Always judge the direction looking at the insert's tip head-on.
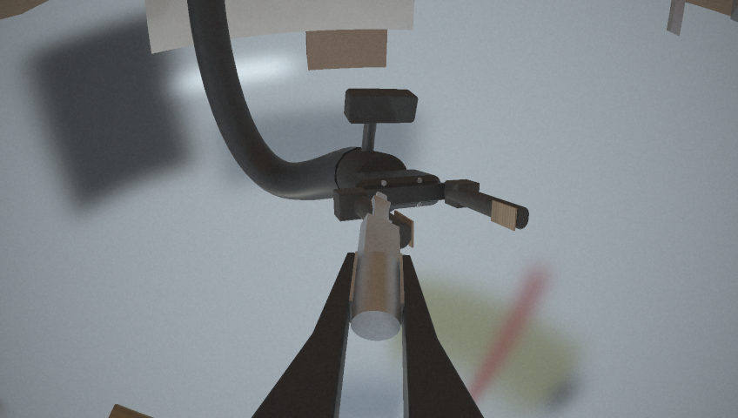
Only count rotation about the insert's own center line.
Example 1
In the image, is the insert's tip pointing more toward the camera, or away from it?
away
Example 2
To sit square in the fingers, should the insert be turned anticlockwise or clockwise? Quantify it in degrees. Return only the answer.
26 degrees clockwise
